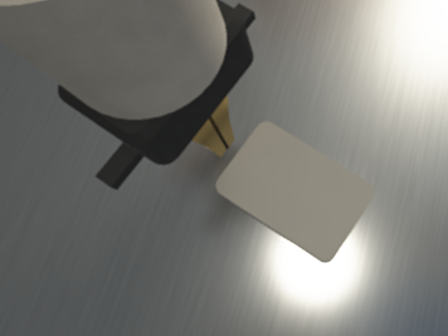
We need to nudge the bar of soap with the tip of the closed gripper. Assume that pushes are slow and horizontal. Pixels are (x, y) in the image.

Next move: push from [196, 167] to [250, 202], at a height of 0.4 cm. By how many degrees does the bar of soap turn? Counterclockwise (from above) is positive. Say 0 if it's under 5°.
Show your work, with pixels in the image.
In the image, it goes mostly right.
The center of mass is at [296, 192].
The push's line passes below the center of mass.
Pushing right, below the center of mass, turns it counterclockwise.
Answer: 9
